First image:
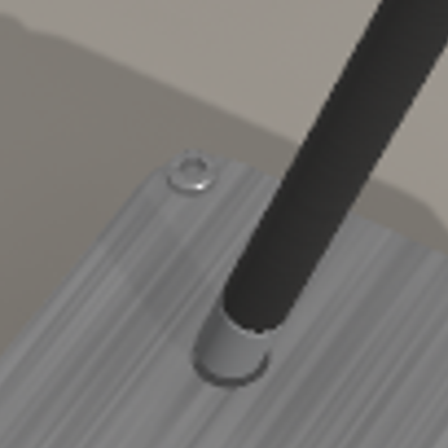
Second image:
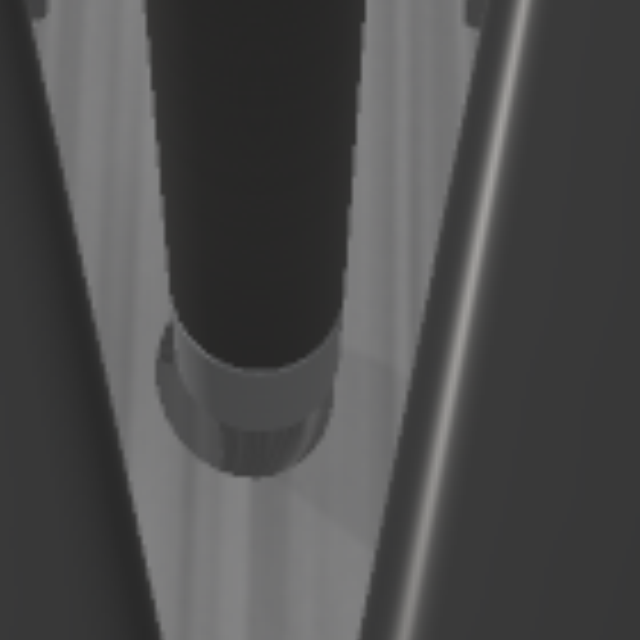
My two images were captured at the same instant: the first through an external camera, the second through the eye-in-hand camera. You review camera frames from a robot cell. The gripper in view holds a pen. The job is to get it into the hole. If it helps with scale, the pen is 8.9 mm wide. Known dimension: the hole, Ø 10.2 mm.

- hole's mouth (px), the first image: (230, 356)
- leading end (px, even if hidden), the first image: (227, 350)
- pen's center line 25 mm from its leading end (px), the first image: (277, 262)
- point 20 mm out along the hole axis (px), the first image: (229, 259)
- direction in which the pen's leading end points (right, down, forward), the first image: [-0.34, 0.54, 0.77]
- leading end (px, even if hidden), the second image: (257, 350)
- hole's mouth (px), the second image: (245, 379)
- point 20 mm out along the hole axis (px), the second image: (367, 302)
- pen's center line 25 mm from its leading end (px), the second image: (256, 220)
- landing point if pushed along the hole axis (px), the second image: (243, 359)
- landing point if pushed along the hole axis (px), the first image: (227, 361)

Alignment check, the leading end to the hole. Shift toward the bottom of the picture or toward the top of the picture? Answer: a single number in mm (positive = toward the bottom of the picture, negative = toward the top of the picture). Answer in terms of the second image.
+1.0

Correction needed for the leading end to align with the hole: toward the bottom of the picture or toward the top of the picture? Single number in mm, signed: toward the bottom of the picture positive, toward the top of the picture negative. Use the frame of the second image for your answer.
+1.0

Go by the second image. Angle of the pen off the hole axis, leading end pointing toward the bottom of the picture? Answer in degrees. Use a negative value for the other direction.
+2.7

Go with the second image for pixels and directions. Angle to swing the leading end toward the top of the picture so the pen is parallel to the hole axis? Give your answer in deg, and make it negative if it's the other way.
+2.7

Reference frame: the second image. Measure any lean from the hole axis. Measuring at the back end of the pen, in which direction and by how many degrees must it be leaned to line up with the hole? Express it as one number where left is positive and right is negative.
-17.8°

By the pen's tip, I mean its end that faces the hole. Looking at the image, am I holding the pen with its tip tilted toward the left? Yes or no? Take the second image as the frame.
No

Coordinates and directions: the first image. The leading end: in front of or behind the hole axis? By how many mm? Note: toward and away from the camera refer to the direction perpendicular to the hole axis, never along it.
0.9 mm in front

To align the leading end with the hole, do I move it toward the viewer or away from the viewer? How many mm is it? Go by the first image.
0.9 mm away
